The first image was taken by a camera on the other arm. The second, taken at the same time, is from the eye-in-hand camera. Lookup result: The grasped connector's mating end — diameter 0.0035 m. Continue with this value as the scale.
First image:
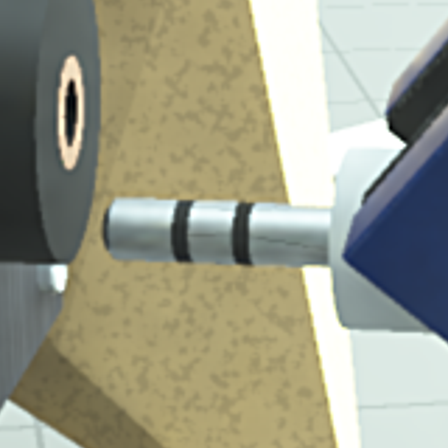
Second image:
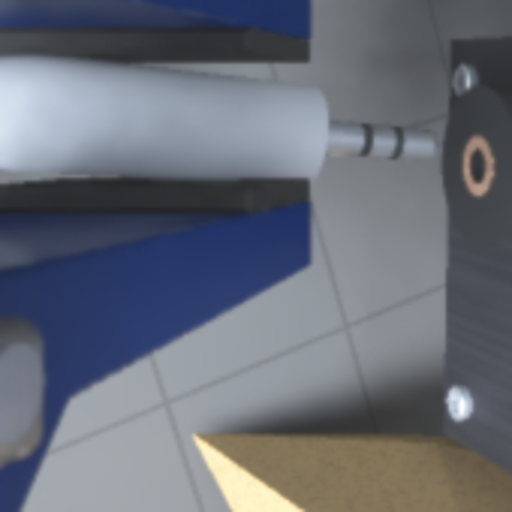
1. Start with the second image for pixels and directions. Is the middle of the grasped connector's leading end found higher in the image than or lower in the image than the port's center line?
Higher
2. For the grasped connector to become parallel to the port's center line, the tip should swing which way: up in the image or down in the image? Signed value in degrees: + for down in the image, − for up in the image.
-5.1
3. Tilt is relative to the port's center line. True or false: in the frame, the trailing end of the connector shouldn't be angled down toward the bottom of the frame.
False
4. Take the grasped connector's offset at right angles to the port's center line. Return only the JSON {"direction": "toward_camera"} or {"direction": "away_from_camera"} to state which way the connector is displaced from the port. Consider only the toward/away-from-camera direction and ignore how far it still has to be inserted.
{"direction": "away_from_camera"}
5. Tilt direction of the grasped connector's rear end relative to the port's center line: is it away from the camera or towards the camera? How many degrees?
Towards, 3.0°
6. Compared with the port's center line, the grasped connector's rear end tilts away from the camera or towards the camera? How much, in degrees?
Towards, 3.0°
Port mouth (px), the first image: (70, 112)
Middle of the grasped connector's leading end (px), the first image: (108, 228)
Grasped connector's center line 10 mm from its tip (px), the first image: (278, 235)
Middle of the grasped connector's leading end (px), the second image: (432, 145)
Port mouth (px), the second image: (477, 166)
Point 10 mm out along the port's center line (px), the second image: (388, 168)
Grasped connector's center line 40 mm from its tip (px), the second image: (7, 110)
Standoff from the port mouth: 0.0024 m
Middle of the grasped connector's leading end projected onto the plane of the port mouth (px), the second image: (452, 145)
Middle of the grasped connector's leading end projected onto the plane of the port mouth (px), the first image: (67, 226)
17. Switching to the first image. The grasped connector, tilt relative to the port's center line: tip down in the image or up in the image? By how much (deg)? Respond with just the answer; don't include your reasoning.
Down, 0.9°
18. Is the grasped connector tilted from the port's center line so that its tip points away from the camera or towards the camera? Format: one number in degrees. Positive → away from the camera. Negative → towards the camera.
5.9
